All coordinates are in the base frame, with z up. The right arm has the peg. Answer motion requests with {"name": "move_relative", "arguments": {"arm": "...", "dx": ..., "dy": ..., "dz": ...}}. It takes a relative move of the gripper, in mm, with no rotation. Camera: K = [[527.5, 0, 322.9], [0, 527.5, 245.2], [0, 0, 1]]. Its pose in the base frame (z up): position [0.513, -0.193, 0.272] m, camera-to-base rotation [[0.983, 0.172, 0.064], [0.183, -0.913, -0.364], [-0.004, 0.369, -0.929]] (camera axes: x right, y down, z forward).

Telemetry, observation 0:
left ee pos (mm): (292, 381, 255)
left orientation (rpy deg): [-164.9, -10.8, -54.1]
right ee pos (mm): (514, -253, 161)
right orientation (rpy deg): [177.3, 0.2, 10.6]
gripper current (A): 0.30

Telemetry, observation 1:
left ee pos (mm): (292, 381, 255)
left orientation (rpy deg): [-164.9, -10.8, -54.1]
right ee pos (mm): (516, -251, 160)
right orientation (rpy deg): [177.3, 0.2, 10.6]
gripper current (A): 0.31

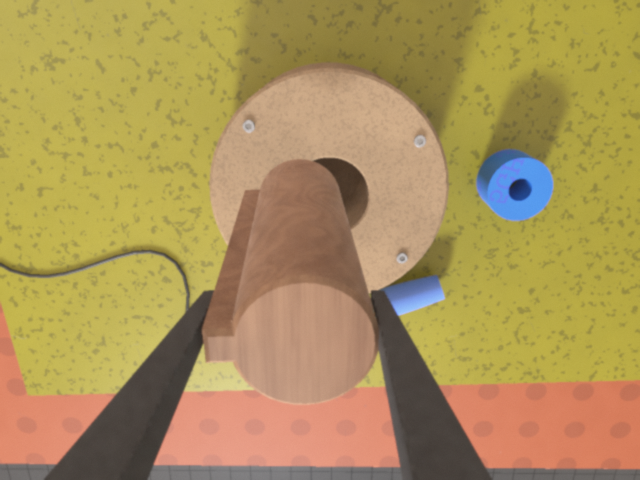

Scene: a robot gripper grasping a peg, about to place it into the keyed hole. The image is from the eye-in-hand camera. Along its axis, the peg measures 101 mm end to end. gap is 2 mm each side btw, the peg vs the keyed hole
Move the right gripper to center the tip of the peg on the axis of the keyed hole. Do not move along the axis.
{"name": "move_relative", "arguments": {"arm": "right", "dx": 13, "dy": -6, "dz": 0}}

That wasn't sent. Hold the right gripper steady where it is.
{"name": "move_relative", "arguments": {"arm": "right", "dx": 0, "dy": 0, "dz": 0}}
